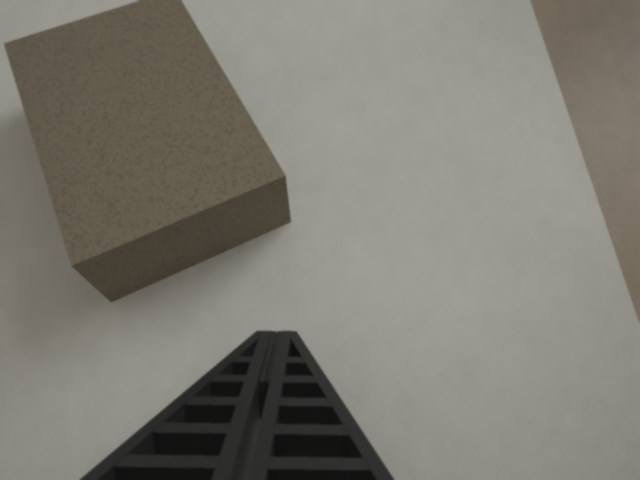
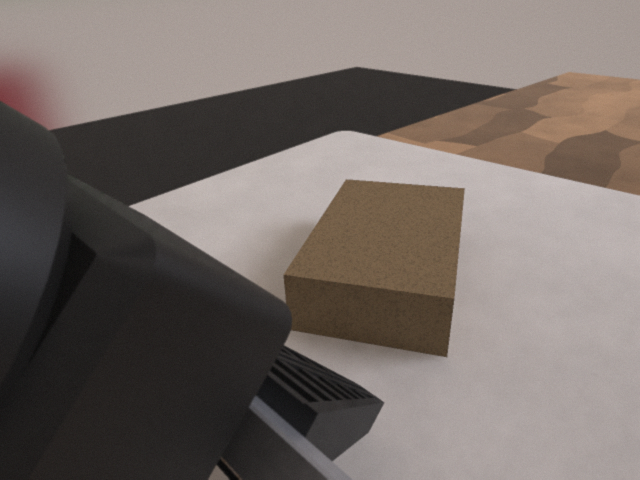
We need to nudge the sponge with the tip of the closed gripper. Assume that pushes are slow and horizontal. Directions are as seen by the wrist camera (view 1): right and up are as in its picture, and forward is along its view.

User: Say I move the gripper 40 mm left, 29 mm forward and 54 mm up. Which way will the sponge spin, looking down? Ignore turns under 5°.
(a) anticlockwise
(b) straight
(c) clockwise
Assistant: b
